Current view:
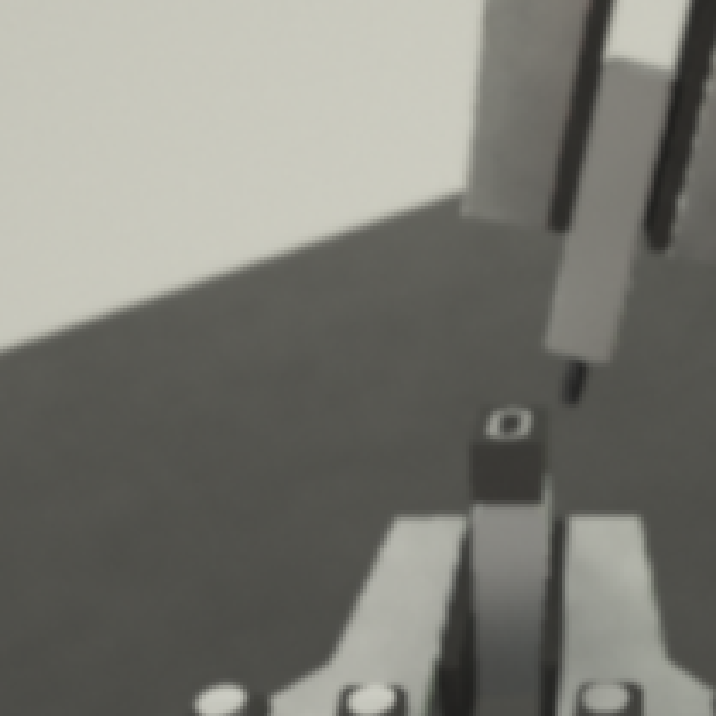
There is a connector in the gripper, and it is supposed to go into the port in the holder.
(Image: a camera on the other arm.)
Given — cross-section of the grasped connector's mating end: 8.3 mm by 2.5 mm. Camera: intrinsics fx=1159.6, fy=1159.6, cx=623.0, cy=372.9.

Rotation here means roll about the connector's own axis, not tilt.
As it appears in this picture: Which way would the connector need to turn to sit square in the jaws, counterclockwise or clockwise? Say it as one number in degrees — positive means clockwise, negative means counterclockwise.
-7.3
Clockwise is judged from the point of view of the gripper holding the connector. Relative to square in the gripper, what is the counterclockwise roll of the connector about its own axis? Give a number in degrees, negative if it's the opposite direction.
-7.3
